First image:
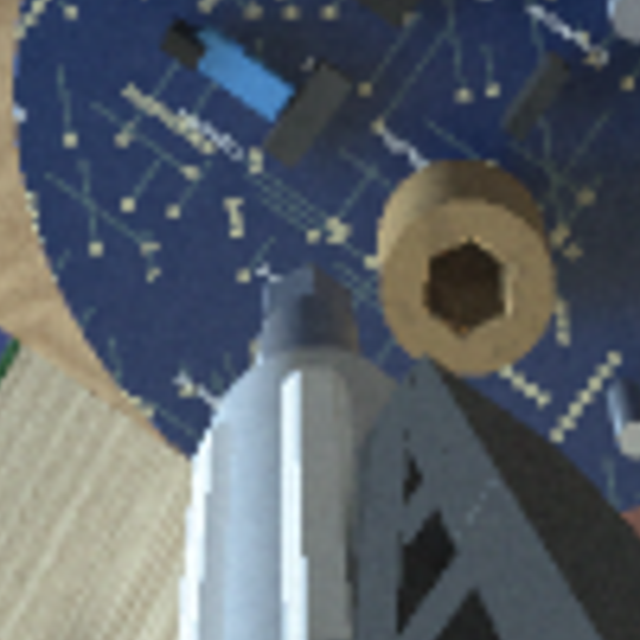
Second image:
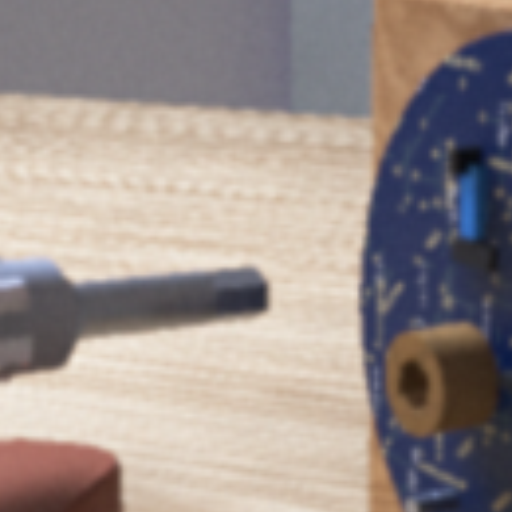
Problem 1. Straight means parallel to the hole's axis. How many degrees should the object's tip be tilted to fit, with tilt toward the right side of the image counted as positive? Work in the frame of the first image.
2.0°

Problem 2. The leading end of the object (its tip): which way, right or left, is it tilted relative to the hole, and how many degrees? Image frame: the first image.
Left, 2.0°

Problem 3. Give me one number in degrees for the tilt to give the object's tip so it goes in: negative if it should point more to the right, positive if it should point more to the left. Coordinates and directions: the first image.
-2.0°

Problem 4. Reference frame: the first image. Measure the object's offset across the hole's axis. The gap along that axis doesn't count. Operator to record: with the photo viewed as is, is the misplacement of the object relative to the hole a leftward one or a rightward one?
Leftward

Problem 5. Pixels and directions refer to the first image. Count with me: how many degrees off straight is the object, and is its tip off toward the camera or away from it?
8.3 degrees, away from the camera.

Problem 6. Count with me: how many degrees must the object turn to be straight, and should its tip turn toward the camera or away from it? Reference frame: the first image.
8.3 degrees, toward the camera.

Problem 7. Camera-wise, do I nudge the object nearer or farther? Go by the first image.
farther

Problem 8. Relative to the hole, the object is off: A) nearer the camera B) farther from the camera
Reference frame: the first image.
A

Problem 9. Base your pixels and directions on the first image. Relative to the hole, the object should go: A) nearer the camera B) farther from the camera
B
